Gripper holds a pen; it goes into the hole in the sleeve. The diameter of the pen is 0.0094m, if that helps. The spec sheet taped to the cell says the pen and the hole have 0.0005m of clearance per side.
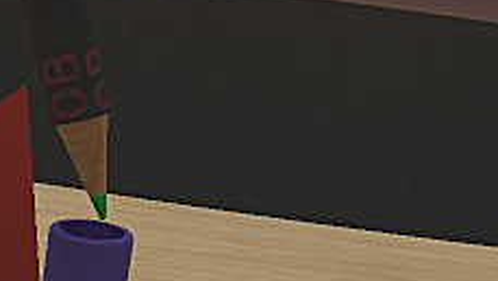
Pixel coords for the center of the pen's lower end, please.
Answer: (103, 219)
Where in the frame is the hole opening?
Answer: (91, 229)
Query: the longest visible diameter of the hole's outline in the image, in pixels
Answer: 67 px
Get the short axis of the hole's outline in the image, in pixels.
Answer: 18 px
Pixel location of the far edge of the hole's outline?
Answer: (93, 221)
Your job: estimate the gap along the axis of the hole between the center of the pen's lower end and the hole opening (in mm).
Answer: 2.0 mm
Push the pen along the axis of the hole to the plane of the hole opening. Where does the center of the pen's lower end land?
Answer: (101, 231)
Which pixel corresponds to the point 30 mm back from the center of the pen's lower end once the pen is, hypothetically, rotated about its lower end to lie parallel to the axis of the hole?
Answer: (127, 23)
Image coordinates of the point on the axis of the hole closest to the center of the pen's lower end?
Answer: (93, 217)
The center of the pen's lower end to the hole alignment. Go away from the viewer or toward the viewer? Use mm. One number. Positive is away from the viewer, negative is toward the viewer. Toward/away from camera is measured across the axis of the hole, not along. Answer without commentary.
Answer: +0.4
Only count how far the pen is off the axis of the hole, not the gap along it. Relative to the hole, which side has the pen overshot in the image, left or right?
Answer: Right
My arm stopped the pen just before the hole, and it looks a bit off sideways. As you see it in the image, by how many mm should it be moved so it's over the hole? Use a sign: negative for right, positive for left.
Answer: +1.5 mm
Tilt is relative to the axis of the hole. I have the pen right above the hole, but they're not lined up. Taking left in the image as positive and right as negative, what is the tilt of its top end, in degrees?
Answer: 19°
